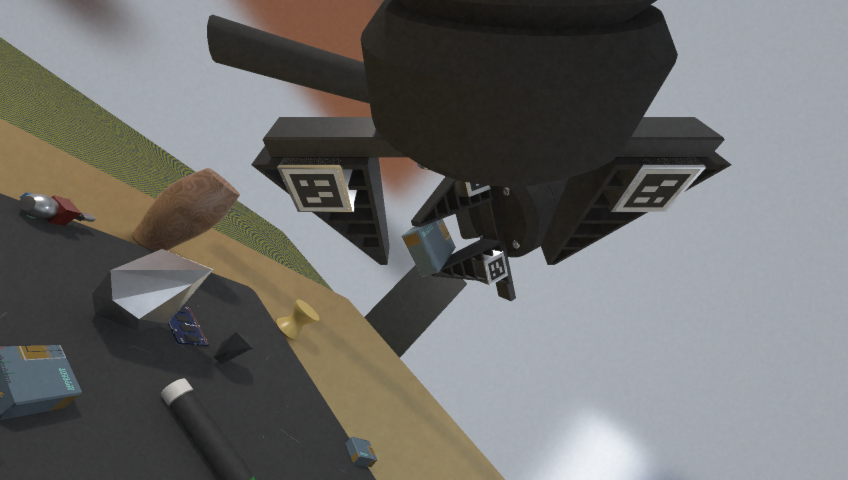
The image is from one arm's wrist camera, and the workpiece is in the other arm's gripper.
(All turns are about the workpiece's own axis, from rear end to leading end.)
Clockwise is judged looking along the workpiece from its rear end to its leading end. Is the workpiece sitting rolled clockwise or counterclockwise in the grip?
clockwise
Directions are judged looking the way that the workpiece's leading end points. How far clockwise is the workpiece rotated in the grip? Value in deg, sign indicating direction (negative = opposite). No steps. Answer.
11.0
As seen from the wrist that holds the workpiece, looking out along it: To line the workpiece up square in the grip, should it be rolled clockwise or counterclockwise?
counterclockwise
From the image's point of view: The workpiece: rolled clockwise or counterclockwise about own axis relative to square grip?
counterclockwise
